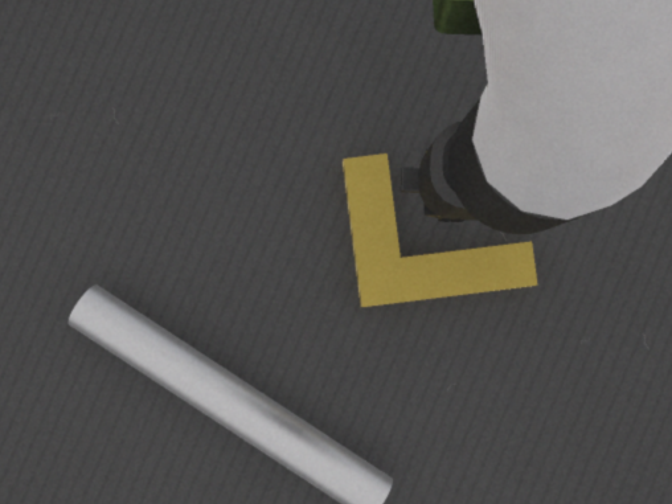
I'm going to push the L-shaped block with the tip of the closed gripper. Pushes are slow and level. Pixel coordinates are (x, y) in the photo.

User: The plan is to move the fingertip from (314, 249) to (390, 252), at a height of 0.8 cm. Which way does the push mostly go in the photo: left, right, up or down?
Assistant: right

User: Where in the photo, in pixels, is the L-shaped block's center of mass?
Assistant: (417, 250)

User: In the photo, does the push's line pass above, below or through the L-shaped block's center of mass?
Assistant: Through it

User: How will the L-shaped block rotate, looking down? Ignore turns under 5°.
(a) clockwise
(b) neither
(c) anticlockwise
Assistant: b
